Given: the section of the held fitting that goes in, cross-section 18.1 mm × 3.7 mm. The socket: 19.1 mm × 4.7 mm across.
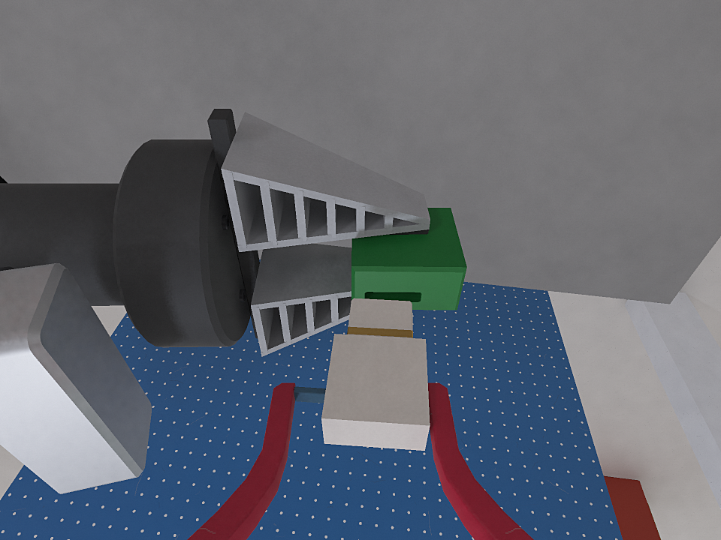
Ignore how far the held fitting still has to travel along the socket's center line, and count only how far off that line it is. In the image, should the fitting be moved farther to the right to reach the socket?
Yes

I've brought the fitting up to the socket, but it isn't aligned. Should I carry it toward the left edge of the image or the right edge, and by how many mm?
The right edge, 3.7 mm

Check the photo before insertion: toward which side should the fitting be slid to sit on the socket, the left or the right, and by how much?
The right, 3.7 mm

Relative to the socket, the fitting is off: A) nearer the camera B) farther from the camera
A

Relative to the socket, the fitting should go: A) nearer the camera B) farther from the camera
B

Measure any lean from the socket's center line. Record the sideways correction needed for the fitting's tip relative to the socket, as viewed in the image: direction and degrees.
Left, 4°
